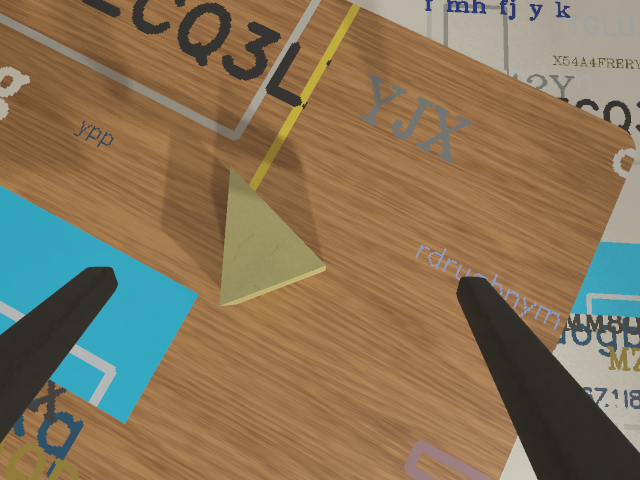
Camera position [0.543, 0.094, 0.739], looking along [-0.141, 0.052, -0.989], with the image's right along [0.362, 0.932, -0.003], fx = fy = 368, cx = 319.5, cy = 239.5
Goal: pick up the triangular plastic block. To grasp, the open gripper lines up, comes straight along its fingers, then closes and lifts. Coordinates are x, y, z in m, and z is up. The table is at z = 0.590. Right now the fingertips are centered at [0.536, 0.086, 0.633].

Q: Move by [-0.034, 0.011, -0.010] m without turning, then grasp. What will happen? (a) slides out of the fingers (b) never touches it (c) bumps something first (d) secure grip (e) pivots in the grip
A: b
